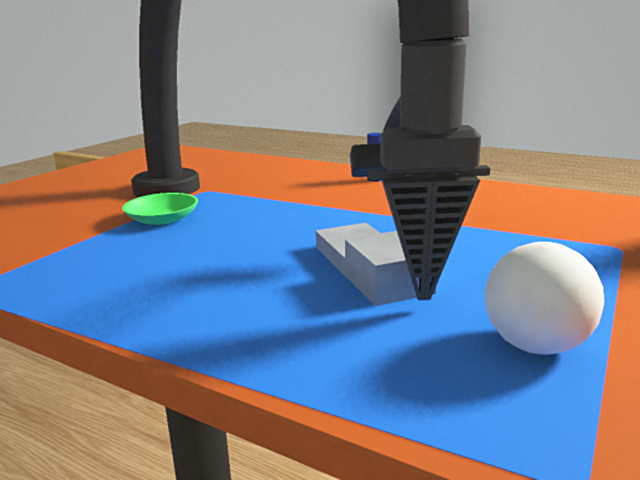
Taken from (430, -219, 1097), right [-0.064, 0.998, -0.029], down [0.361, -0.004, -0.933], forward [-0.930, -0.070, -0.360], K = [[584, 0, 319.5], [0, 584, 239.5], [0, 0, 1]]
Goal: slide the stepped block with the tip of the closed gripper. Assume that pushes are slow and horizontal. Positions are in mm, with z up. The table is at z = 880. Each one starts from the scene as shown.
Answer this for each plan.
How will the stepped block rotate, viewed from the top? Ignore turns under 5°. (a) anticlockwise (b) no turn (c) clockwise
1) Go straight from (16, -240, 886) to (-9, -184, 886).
a
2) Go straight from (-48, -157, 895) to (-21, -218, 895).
c
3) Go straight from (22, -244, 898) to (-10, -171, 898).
a
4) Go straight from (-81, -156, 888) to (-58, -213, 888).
a
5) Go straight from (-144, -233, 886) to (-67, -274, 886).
a
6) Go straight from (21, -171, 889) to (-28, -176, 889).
a
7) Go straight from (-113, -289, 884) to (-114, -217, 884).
c
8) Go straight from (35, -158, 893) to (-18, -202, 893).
c
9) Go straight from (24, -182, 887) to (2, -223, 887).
c
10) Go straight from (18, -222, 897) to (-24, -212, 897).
a
